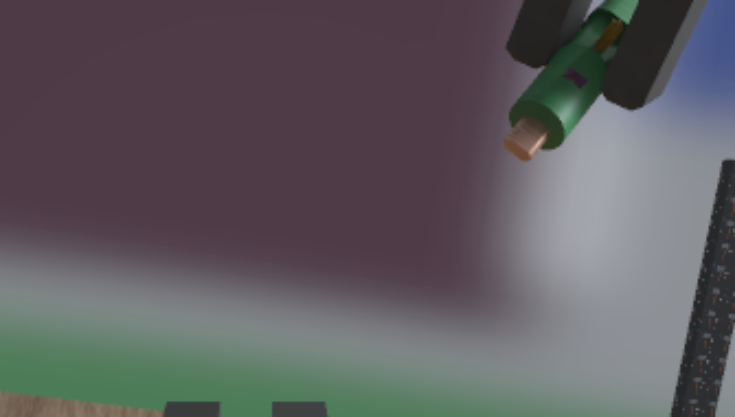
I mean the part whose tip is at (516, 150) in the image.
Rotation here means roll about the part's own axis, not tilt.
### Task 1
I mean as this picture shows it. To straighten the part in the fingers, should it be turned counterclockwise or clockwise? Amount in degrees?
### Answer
Counterclockwise, 18.4 degrees

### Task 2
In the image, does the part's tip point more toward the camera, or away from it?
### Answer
Toward

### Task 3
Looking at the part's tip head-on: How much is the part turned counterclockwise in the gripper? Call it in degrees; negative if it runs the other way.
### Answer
-18.4
